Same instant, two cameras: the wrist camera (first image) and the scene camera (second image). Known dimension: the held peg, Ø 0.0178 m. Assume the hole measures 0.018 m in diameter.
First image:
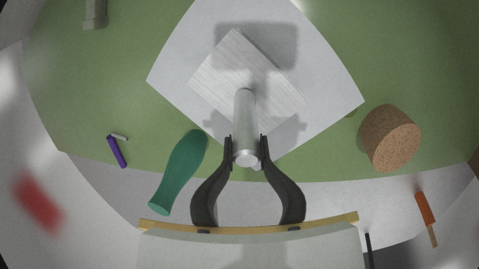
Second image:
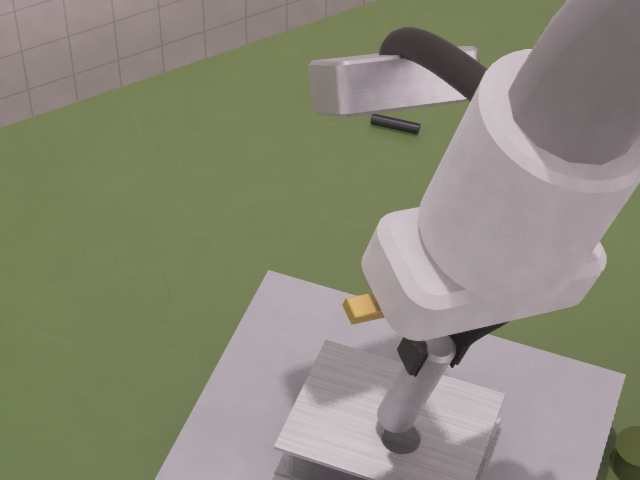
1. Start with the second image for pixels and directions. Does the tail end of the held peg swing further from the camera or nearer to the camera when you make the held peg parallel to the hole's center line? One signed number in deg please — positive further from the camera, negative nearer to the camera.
+5

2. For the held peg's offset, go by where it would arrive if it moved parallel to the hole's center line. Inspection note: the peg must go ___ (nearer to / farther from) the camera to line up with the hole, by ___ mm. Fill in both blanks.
Nearer to, 6.8 mm

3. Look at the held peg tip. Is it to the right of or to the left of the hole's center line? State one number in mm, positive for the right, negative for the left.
-4.3

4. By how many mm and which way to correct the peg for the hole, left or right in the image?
4.3 mm right

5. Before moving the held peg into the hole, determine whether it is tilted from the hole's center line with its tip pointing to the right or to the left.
Left
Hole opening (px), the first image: (245, 102)
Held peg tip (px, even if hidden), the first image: (244, 96)
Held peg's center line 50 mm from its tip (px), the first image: (245, 140)
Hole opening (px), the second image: (401, 437)
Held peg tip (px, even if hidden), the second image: (393, 418)
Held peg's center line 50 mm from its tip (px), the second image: (426, 363)
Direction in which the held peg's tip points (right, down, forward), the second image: [-0.25, 0.58, 0.77]
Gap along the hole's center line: 5.0 mm
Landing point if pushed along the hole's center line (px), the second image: (393, 424)
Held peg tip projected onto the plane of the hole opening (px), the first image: (245, 94)

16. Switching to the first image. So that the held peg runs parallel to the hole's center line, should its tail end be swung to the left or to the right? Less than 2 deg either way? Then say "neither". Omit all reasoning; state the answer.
Left

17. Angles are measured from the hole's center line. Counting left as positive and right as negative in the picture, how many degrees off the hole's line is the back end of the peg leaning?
-13°
